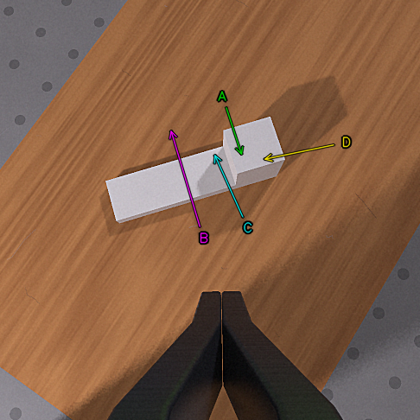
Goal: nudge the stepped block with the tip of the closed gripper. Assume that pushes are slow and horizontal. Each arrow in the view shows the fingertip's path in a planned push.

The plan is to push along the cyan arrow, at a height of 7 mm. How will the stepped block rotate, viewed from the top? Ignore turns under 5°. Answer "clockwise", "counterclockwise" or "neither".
counterclockwise
